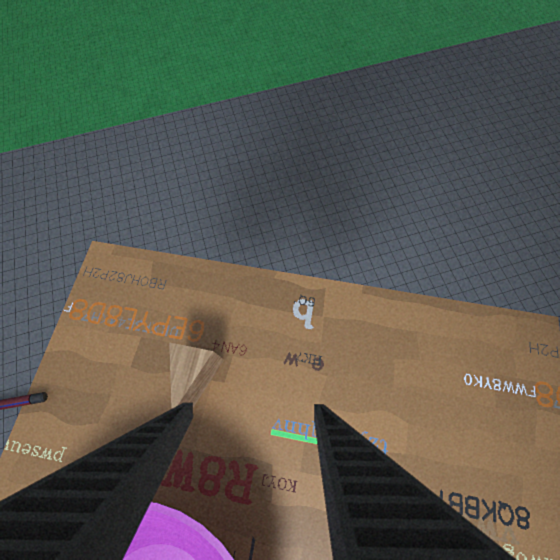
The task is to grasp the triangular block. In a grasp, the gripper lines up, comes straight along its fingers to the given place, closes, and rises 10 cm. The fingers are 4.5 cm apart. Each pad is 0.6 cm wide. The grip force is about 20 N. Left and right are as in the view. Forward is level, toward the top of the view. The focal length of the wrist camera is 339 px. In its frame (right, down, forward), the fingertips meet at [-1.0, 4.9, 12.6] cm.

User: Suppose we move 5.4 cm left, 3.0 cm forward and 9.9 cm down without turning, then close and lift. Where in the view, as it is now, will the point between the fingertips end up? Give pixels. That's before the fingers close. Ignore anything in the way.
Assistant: [189, 362]

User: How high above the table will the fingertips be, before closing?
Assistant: 3.7 cm

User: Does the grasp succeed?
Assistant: Yes
